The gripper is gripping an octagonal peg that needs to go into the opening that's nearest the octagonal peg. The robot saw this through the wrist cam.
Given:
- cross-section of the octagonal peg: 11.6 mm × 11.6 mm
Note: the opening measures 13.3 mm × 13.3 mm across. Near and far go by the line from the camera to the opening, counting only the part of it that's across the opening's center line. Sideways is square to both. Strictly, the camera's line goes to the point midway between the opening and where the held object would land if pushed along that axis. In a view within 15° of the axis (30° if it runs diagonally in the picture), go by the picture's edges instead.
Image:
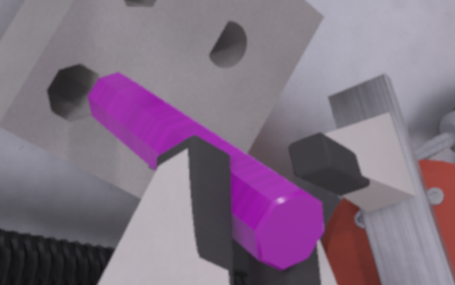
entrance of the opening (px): [75, 92]
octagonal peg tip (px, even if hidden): [112, 98]
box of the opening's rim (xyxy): [47, 64, 102, 121]
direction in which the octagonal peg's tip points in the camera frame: [-0.46, -0.25, 0.85]
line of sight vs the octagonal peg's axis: 26.8°
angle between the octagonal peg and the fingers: 42.2°
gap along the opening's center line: 12.0 mm
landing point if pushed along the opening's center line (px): [91, 86]
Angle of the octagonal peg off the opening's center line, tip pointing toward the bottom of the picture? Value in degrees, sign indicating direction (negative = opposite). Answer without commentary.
-3.9
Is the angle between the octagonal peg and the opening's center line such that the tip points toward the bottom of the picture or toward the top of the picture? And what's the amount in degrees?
up, 3.9°
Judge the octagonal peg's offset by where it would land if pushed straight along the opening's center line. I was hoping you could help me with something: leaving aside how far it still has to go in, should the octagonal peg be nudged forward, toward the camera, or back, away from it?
forward
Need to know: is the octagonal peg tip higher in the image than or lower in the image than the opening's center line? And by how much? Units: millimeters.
higher, 3.1 mm
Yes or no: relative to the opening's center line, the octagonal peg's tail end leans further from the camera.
no
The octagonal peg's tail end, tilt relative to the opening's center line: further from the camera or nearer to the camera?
nearer
